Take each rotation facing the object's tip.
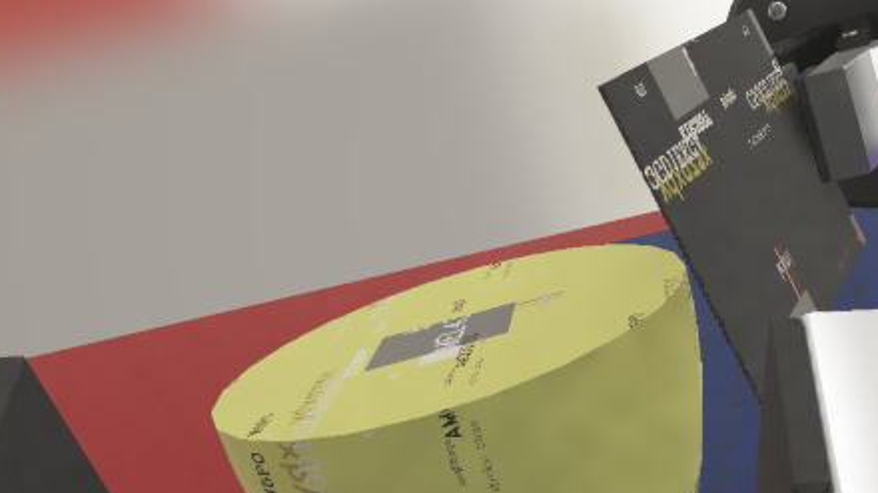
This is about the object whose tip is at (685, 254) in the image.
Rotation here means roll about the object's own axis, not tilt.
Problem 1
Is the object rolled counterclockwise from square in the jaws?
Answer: Yes
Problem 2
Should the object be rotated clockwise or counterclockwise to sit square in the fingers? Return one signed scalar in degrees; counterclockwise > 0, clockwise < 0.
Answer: -11.2
